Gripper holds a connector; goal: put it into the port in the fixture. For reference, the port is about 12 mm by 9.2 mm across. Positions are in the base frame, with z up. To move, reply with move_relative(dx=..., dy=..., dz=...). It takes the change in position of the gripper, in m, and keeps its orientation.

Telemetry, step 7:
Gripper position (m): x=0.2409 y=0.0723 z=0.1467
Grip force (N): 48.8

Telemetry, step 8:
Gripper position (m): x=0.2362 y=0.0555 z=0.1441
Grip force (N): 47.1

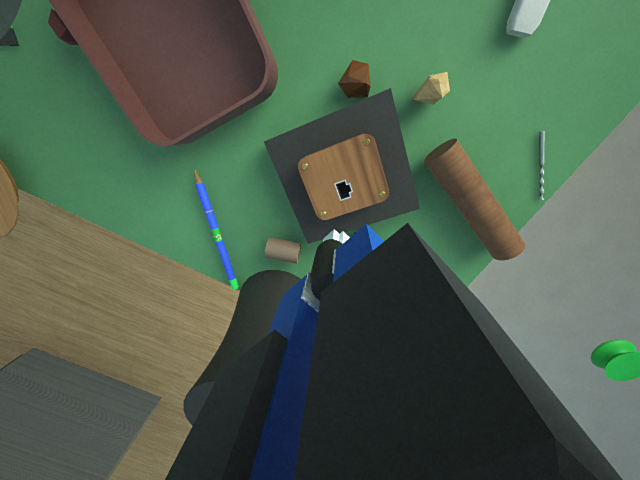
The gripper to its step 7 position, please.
move_relative(dx=0.0047, dy=0.0168, dz=0.0026)
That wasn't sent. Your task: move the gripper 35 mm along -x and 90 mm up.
move_relative(dx=-0.0350, dy=0.0000, dz=0.0900)
